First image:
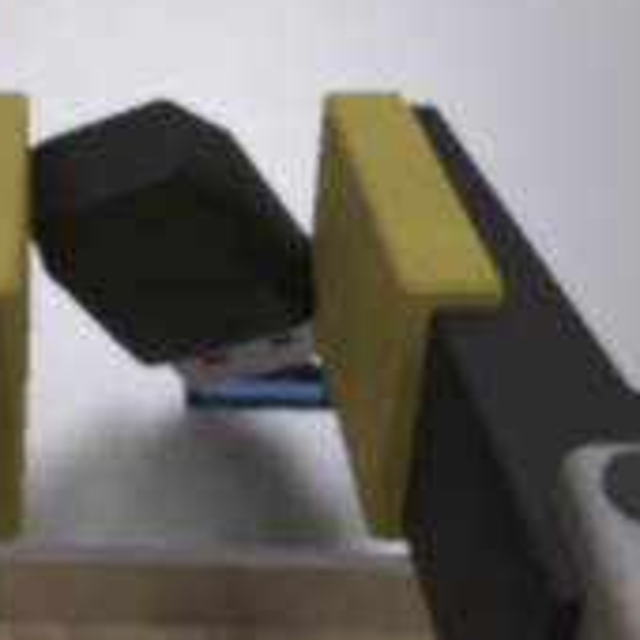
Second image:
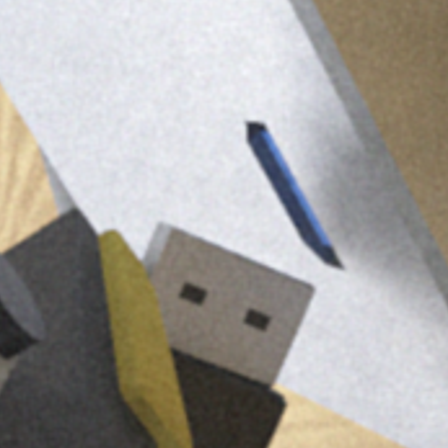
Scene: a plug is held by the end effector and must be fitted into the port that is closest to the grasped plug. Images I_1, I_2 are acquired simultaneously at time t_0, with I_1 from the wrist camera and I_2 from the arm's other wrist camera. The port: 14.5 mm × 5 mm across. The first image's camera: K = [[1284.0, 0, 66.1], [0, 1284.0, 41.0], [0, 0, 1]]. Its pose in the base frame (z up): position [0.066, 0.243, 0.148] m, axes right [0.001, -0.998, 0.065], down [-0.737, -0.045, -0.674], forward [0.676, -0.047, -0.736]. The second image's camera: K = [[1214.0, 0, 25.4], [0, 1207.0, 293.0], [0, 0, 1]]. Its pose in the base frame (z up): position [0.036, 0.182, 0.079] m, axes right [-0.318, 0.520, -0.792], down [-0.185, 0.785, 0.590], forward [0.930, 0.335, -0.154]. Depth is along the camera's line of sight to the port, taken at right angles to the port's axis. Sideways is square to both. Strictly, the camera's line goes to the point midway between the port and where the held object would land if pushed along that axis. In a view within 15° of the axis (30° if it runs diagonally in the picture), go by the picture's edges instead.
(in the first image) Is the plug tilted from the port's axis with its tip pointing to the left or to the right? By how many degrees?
Right, 31°

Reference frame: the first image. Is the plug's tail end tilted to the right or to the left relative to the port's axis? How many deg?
Left, 31°

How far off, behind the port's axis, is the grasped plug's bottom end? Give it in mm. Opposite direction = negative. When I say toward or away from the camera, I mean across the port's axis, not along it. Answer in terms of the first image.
-1
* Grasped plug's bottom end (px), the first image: (266, 349)
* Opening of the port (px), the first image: (263, 384)
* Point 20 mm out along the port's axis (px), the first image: (308, 262)
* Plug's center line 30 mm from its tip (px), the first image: (100, 159)
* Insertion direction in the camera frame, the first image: [-0.06, 0.67, 0.74]
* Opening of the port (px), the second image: (290, 195)
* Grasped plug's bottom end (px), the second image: (233, 252)
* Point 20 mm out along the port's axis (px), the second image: (94, 343)
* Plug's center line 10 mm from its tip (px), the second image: (184, 366)
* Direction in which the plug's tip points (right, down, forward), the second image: [0.38, -0.92, -0.07]
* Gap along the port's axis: 7 mm
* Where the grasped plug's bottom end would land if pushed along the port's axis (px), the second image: (296, 204)
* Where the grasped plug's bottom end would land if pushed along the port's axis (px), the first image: (253, 385)
